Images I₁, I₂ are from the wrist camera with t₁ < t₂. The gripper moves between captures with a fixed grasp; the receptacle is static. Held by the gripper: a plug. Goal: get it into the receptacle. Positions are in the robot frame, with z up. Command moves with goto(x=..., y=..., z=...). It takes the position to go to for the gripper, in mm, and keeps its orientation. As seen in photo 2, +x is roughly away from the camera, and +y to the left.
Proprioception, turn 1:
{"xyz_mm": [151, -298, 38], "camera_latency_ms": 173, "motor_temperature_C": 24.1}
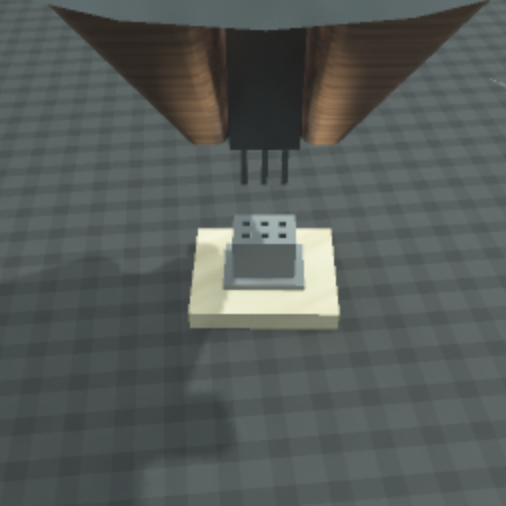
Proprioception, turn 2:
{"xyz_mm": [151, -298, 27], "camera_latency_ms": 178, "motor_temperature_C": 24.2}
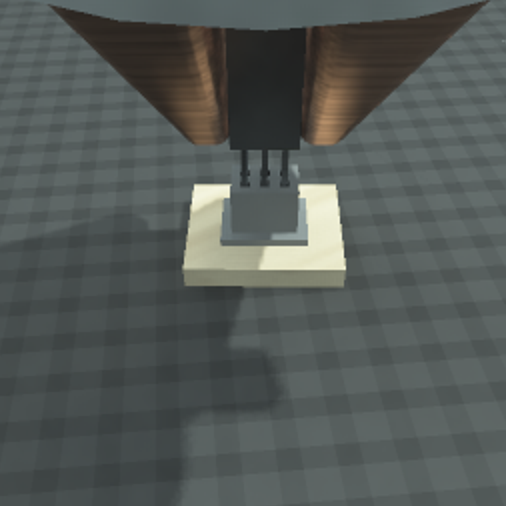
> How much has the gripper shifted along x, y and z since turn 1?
[0, 0, -11]

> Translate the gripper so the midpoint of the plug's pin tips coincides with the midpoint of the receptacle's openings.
goto(x=151, y=-298, z=27)

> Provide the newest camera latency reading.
178 ms
